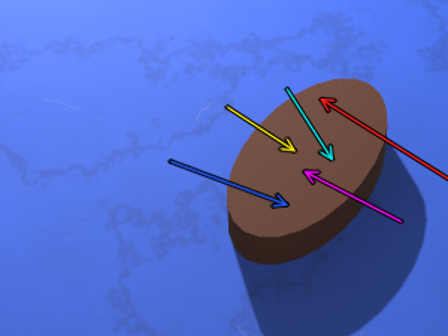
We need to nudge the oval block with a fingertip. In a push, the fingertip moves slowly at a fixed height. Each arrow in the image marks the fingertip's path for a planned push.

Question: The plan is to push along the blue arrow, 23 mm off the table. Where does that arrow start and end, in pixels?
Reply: From (170, 161) to (286, 204)

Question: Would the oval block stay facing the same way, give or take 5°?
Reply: No.
